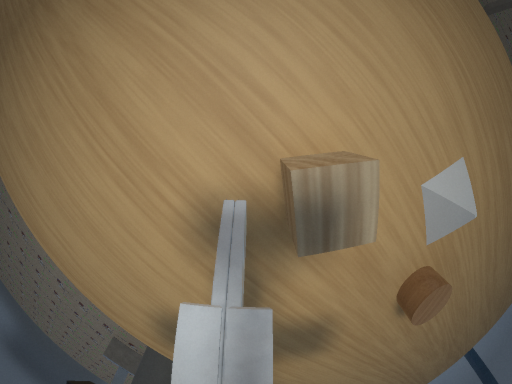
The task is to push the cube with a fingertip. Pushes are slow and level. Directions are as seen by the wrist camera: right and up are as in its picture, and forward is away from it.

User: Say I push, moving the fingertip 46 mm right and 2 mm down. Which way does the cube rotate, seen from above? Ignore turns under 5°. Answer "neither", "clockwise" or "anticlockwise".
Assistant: anticlockwise

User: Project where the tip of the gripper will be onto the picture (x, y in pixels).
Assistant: (321, 210)

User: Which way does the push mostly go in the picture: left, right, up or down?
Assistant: right

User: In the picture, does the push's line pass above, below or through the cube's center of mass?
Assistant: Below it

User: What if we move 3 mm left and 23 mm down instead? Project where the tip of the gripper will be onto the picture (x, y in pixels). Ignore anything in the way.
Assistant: (230, 250)
